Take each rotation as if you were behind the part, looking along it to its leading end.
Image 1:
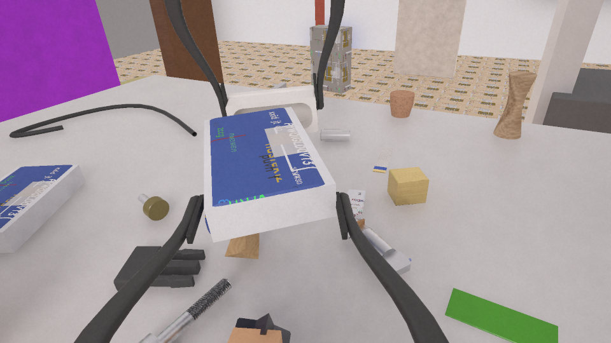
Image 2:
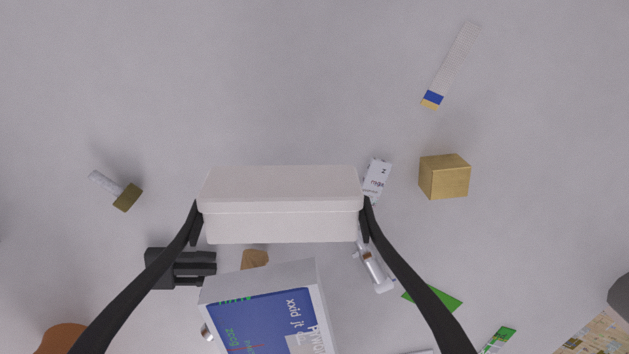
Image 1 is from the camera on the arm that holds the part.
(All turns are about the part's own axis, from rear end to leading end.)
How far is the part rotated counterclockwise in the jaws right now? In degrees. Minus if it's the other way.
5
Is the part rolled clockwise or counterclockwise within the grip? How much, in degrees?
5° counterclockwise
